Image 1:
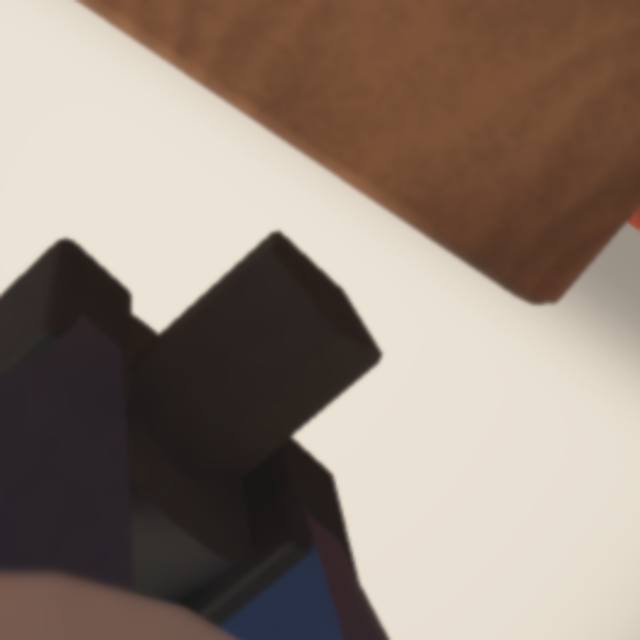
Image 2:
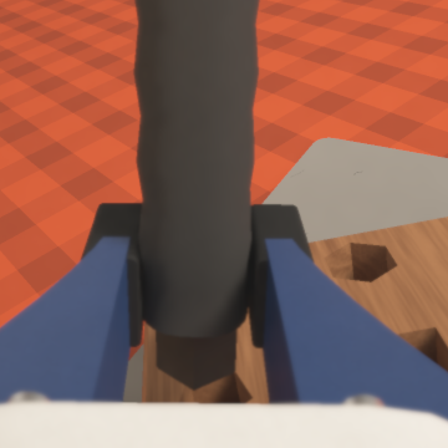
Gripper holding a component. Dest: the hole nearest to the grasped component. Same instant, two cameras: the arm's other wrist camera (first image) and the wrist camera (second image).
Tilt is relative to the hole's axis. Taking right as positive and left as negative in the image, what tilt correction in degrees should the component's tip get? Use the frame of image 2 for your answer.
11°

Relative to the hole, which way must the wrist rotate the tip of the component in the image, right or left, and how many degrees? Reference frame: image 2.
Right, 11 degrees

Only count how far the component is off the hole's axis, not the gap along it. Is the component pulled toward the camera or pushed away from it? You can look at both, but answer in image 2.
pulled

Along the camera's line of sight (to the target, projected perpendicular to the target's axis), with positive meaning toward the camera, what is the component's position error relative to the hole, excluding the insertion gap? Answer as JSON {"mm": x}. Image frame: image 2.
{"mm": 2.2}

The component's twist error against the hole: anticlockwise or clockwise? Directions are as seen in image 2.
The twist error is clockwise.

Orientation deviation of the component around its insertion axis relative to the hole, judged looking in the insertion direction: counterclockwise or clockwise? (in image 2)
clockwise
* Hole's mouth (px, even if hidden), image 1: [383, 175]
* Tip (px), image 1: [324, 290]
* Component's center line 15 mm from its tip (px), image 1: [212, 388]
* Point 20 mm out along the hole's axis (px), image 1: [260, 333]
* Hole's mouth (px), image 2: [213, 395]
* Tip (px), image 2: [196, 362]
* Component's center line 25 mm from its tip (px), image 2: [197, 262]
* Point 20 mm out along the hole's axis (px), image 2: [197, 324]
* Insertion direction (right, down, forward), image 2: [0.18, 0.91, 0.38]
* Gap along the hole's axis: 12.0 mm
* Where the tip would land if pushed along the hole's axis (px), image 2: [206, 404]
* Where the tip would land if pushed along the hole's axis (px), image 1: [400, 192]

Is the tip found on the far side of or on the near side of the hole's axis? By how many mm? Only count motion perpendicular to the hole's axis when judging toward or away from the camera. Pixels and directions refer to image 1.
1.8 mm to the near side

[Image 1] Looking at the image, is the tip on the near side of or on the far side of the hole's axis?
Near side

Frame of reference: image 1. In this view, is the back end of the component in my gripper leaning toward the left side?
Yes
